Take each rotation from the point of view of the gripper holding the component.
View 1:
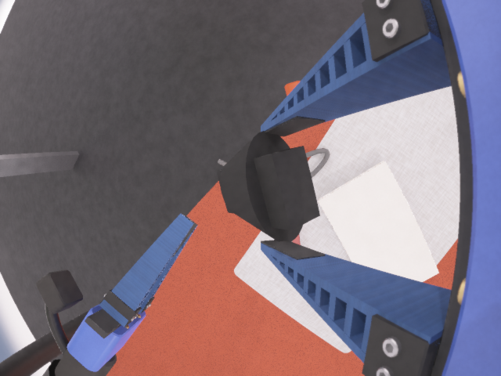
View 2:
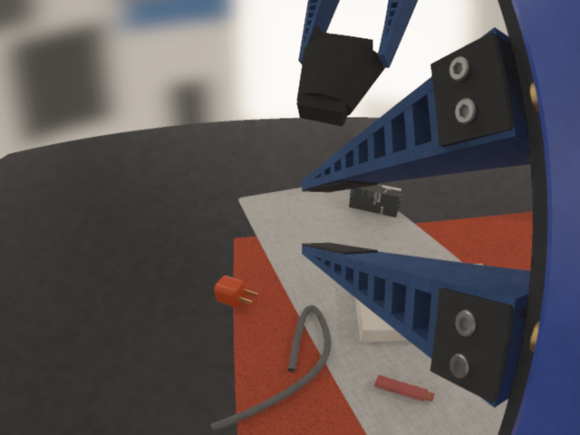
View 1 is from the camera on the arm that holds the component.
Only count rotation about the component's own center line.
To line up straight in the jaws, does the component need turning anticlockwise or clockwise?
Clockwise
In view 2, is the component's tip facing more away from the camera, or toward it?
Toward
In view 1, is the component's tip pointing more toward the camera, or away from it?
Away
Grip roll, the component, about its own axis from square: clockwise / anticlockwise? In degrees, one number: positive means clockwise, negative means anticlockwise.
-16.8
